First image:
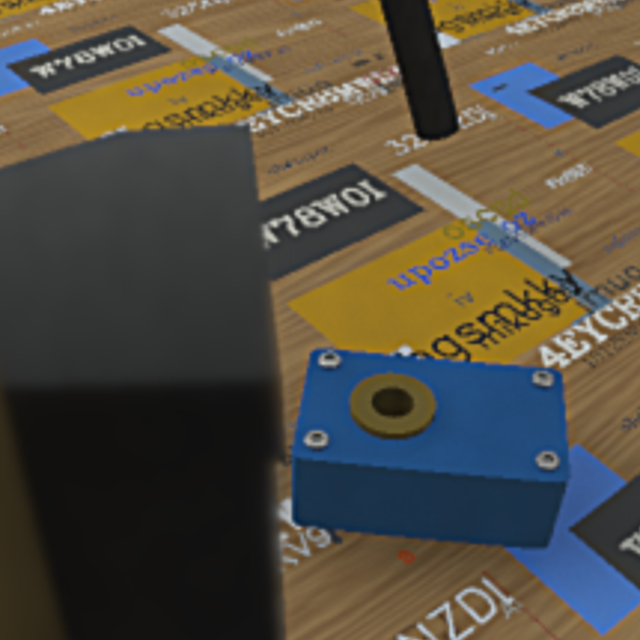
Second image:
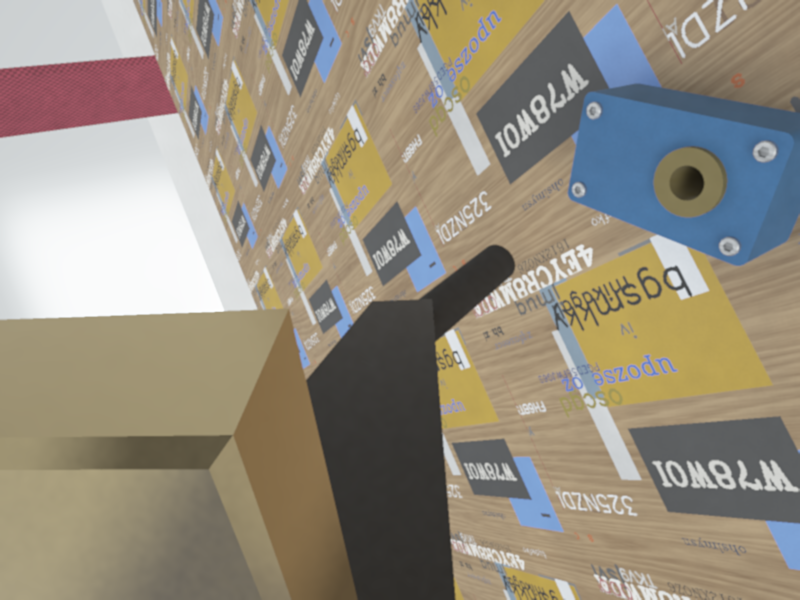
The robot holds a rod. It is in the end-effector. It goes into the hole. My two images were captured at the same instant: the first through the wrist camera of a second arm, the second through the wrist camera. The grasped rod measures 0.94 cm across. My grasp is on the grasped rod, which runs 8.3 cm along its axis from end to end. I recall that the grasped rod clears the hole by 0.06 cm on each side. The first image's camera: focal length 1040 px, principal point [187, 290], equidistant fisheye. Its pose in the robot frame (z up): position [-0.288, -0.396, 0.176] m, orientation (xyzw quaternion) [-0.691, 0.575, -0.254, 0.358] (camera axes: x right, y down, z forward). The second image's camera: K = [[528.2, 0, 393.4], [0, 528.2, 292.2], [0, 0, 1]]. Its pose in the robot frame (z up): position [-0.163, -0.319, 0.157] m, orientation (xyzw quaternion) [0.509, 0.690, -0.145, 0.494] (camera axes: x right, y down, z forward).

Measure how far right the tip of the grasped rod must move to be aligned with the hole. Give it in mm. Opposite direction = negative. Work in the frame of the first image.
-5
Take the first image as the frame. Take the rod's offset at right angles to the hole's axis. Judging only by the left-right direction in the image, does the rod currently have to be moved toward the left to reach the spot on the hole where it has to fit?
Yes
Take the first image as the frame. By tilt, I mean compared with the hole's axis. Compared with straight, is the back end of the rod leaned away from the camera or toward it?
Away from the camera
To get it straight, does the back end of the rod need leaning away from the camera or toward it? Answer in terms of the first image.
Toward the camera
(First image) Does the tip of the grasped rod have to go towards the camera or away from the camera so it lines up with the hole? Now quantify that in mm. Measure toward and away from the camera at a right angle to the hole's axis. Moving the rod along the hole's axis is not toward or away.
Towards, 7 mm
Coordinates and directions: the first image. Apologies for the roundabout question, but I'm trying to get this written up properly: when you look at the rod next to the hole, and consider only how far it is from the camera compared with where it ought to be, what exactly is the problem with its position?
It's too far from the camera
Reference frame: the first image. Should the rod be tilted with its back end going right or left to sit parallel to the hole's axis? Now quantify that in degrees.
Right, 17 degrees
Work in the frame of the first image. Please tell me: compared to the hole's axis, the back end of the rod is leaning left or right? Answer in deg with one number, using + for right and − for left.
-17
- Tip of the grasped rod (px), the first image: [438, 130]
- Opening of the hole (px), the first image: [392, 402]
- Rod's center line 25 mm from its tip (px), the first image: [409, 18]
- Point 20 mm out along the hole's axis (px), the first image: [398, 339]
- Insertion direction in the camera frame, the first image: [0.06, 0.79, 0.62]
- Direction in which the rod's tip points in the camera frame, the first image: [0.33, 0.80, 0.50]
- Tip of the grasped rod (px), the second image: [498, 261]
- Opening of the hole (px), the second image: [686, 183]
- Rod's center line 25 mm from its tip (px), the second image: [440, 309]
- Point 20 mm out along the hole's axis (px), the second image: [646, 197]
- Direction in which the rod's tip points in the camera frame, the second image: [0.63, -0.45, 0.63]
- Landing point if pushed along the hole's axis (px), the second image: [665, 199]
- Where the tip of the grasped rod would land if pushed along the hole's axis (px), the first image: [413, 385]
